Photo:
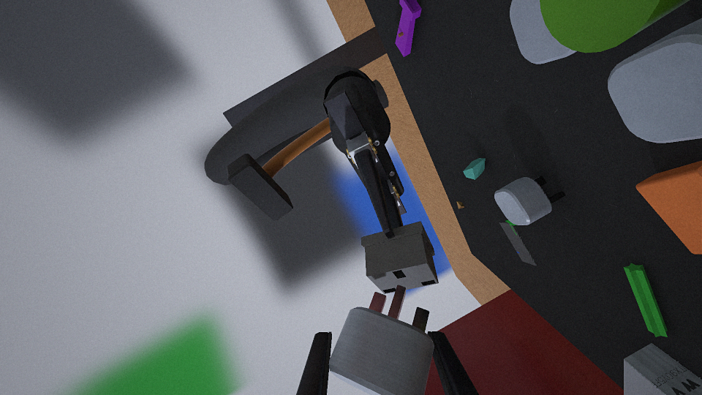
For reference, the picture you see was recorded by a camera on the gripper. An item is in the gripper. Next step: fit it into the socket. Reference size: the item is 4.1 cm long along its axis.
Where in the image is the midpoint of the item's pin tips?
(401, 294)

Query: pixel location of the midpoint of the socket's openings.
(403, 280)

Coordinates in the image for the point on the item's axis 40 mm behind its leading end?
(372, 389)

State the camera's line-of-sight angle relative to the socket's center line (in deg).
66.0°

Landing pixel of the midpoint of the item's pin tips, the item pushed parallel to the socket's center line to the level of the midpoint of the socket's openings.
(398, 274)

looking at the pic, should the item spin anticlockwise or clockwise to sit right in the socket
anticlockwise

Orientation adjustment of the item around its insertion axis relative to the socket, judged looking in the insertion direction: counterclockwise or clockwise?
counterclockwise

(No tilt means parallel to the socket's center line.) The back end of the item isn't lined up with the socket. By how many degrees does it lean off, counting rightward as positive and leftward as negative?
-24.0°

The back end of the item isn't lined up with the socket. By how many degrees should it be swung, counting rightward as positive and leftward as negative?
+24.0°

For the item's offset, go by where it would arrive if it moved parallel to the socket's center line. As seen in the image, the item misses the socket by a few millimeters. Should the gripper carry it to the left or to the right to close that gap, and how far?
To the right, 2.0 mm

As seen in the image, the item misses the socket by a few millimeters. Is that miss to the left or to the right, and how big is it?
To the left, 2.0 mm

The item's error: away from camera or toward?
Toward the camera.

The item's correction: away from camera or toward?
Away from the camera.
